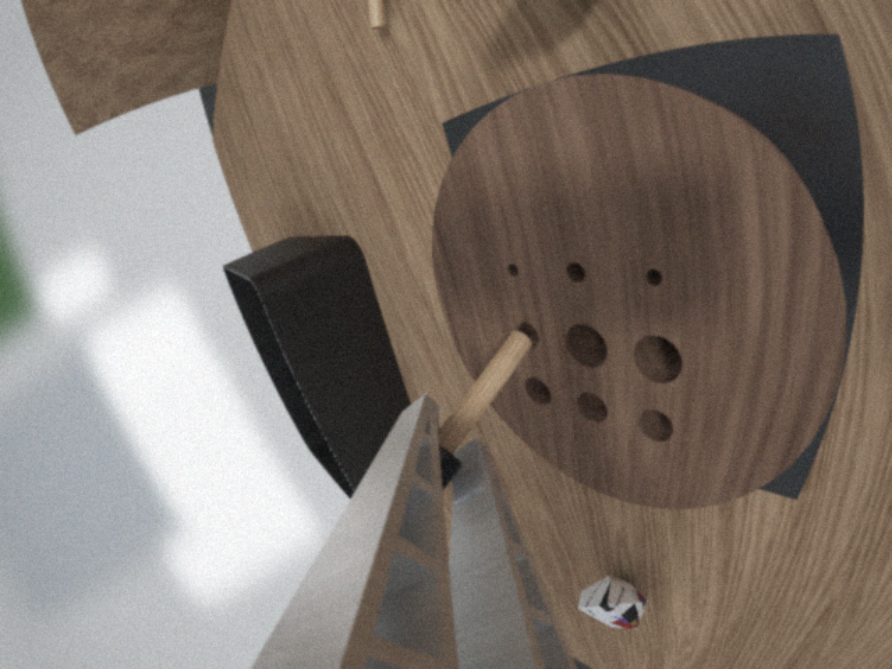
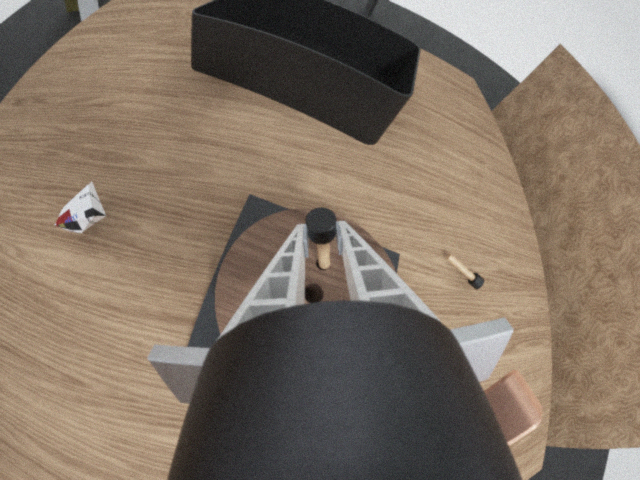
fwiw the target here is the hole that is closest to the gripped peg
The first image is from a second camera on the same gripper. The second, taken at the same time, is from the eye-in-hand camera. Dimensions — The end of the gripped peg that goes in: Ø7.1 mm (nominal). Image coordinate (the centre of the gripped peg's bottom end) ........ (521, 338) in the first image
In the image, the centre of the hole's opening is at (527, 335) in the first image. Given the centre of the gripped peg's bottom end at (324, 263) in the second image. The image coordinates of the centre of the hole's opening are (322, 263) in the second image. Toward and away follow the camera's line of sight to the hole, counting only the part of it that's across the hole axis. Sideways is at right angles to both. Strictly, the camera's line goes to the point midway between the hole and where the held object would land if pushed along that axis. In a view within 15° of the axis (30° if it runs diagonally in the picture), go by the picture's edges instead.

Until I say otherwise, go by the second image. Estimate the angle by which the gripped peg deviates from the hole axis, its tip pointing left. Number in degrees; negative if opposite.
-20
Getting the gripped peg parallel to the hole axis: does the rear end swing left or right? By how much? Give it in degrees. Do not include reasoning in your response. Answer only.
Right, 20°
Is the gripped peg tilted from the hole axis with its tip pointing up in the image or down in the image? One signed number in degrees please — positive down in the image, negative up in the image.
+7
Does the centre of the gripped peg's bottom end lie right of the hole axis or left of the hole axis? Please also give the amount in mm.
0 mm
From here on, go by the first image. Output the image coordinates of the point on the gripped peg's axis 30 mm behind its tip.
(462, 419)
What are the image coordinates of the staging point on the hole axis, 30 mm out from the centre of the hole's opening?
(456, 386)
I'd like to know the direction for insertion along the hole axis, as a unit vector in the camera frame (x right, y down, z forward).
[0.73, -0.44, 0.52]
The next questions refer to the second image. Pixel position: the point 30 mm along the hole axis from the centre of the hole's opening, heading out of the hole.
(338, 248)
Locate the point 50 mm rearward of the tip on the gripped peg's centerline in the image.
(321, 221)
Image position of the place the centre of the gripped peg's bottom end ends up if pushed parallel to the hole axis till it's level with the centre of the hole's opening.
(322, 265)
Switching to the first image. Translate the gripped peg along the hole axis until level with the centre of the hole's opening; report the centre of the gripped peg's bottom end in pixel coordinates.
(528, 333)
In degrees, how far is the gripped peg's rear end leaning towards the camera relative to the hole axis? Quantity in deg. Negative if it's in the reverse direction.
-14
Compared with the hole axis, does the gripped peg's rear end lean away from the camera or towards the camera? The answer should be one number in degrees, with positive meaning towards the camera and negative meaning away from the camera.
-14
